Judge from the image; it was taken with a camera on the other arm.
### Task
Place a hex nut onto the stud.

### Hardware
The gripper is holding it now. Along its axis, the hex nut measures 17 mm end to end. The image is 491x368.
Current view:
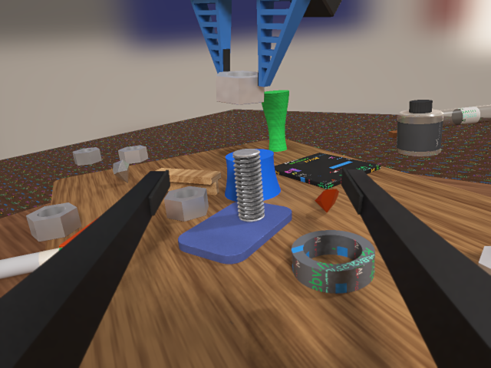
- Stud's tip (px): [246, 151]
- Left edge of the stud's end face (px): [233, 152]
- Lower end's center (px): [241, 99]
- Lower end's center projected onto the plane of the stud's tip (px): [245, 148]
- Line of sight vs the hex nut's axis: 78.3°

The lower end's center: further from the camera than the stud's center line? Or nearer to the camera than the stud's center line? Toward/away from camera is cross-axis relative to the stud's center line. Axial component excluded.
Further
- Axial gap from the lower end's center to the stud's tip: 35.5 mm

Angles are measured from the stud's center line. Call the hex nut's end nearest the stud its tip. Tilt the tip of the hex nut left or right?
Right

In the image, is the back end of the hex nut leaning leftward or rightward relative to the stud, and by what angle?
Rightward, 4.9°
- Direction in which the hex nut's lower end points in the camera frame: [-0.01, 0.92, 0.40]

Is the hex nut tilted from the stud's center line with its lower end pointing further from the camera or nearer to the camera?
Further
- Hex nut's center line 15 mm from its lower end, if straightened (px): [239, 77]
